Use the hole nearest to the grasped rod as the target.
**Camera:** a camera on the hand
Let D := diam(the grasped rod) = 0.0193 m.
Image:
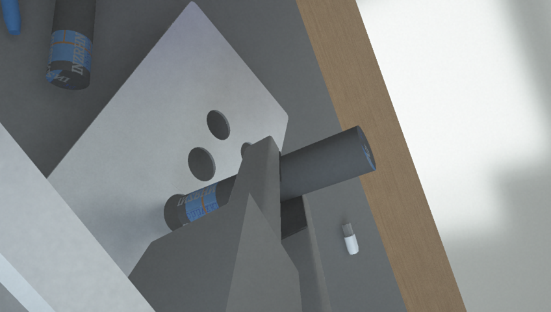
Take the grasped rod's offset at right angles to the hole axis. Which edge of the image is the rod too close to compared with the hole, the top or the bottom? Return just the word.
bottom

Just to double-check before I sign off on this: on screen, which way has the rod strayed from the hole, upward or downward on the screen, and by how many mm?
Downward, 1 mm

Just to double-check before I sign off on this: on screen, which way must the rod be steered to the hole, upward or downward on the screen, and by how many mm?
Upward, 1 mm

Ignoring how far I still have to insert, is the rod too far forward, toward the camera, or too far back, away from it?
It's too far forward.

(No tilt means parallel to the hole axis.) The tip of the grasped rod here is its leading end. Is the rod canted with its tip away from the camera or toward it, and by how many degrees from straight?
Tip toward the camera, 8°

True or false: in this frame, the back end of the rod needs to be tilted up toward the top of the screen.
False

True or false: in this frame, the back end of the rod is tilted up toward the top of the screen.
True

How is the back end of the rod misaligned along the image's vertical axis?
Tilted up
